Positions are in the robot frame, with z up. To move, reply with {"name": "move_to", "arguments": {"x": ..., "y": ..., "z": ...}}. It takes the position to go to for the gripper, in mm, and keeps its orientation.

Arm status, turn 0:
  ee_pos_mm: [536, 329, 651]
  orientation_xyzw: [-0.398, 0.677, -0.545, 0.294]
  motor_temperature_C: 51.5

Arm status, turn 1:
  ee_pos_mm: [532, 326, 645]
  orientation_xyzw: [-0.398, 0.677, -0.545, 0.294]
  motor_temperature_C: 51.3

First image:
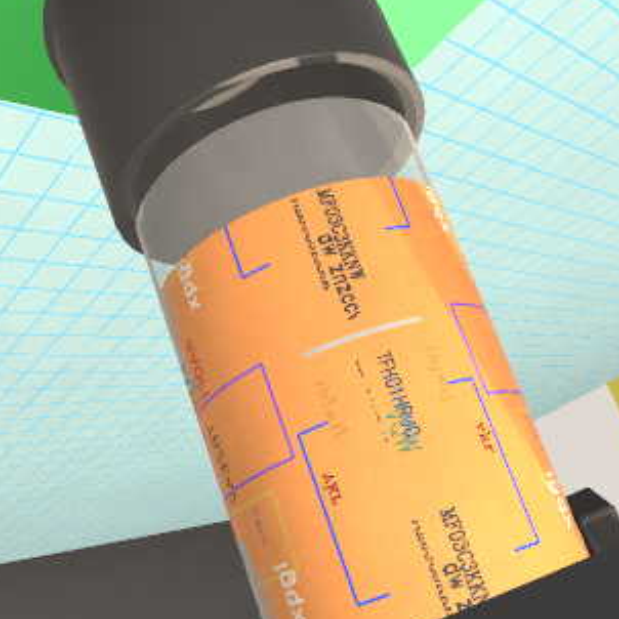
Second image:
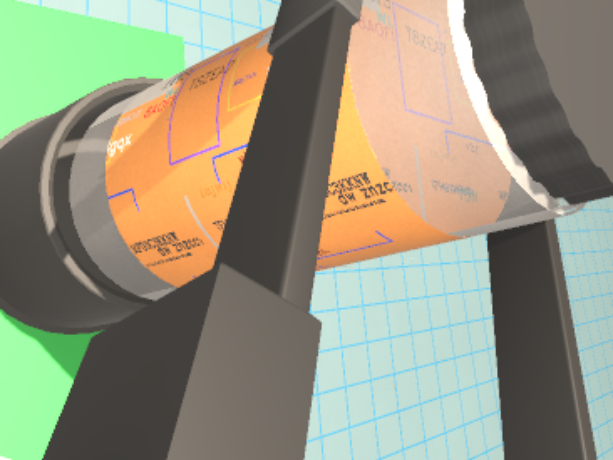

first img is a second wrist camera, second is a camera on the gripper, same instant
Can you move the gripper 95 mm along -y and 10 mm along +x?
{"name": "move_to", "arguments": {"x": 542, "y": 231, "z": 645}}
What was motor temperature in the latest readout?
51.3 C
